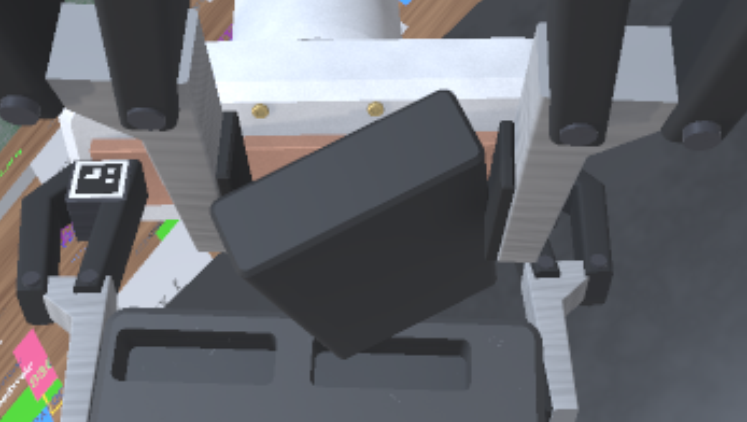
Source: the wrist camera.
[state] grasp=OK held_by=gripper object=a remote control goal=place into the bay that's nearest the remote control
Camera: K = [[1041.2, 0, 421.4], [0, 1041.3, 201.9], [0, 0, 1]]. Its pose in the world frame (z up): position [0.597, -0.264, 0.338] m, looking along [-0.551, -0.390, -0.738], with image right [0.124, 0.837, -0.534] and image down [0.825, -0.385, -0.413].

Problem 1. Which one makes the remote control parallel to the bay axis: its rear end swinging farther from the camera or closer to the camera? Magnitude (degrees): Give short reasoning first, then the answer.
Leading end at (407, 297)
50 mm back along its center line: (377, 240)
If it were straight, that would be at (416, 197)
The difference has a component of 43.1 px closer to the camera
At about 5.35 px/mm, that's 43.1 / 5.35 = 8.1 mm
Its rear end leans asin(8.1 / 50) = 9° that way, so its leading end points farther from the camera
Answer: Farther, 9 degrees

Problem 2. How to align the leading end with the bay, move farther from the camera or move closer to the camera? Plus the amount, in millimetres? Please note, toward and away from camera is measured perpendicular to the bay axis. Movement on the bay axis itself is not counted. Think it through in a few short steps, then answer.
Leading end at (407, 297), bay at (391, 362)
Gap along the axis ≈ 33.7 mm
Pushed straight in, it lands at (403, 344)
Its miss has a component of 18.9 px farther from the camera
Scale that way ≈ 3.97 px/mm
Offset = 18.9 / 3.97 = 4.8 mm
Answer: Closer, 4.8 mm

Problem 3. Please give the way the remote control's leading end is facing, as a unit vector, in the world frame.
[-0.28, -0.41, -0.87]

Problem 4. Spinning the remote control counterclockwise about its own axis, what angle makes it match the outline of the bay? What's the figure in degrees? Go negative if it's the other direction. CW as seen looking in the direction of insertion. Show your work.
Across its leading end, its midline runs from (331, 335) to (483, 259)
Matched to the bay, that would run from (324, 297) to (492, 297)
So it's rolled about 27° counterclockwise
Answer: -27

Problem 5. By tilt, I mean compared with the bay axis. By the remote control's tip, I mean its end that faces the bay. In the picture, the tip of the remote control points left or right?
right

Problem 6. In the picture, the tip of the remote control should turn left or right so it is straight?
left

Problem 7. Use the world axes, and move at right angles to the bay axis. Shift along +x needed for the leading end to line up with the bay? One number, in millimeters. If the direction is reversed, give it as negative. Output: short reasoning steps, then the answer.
Move right ≈ -2.7 mm, along [0.18, 0.80, -0.57]
Move farther from the camera ≈ -4.8 mm, along [-0.97, 0.23, 0.03]
x: -2.7 × 0.18 + -4.8 × -0.97 = 4.2 mm
Answer: 4.2

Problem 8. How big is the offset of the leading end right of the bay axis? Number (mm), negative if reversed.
2.7

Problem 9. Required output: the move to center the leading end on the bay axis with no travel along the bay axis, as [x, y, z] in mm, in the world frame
[4.2, -3.3, 1.4]

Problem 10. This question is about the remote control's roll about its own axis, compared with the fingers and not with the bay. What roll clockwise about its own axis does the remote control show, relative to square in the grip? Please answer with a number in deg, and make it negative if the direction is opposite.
-28

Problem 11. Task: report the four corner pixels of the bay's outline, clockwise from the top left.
(312, 334), (471, 339), (471, 391), (309, 386)

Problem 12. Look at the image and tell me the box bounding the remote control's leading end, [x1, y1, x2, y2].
[321, 237, 494, 357]

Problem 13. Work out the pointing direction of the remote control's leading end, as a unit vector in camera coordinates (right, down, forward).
[0.09, 0.28, 0.96]

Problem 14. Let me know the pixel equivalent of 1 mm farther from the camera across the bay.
4.0

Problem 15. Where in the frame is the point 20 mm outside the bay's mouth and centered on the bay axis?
(392, 337)

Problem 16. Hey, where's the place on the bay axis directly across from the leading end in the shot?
(393, 317)
